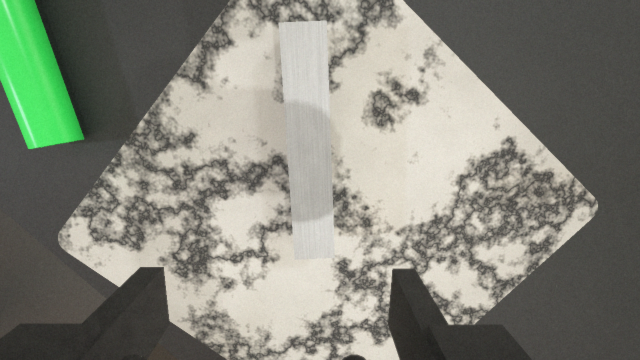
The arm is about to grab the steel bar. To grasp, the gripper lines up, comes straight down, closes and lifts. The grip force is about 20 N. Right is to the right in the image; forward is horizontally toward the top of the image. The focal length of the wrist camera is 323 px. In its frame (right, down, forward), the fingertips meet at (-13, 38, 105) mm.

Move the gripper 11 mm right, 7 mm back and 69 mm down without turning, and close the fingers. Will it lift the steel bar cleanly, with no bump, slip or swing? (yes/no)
no
